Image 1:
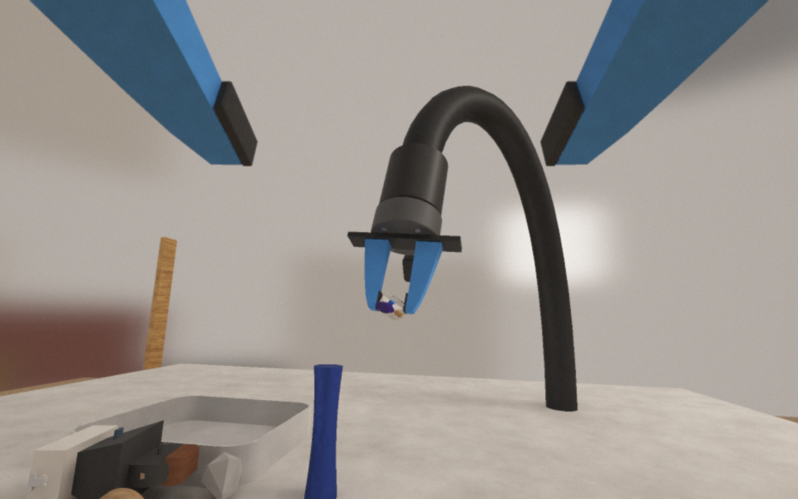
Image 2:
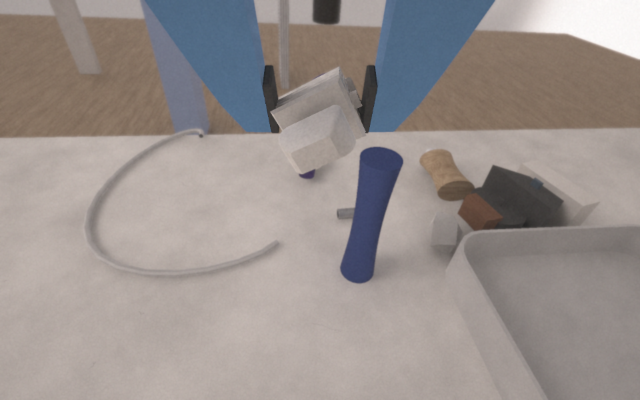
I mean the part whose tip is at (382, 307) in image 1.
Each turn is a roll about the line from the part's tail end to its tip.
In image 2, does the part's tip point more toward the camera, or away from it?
Away
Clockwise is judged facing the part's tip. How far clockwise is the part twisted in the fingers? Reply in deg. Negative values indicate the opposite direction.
27.0
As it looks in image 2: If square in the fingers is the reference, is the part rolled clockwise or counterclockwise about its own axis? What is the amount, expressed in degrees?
Counterclockwise, 27.0 deg
